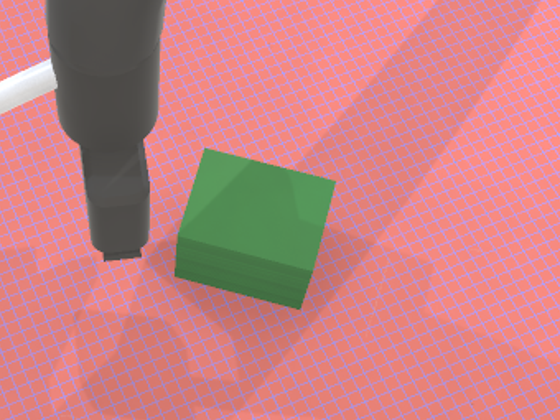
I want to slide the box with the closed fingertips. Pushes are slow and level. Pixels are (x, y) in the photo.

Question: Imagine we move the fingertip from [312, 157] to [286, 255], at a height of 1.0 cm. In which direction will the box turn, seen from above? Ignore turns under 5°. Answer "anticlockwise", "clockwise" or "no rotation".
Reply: clockwise
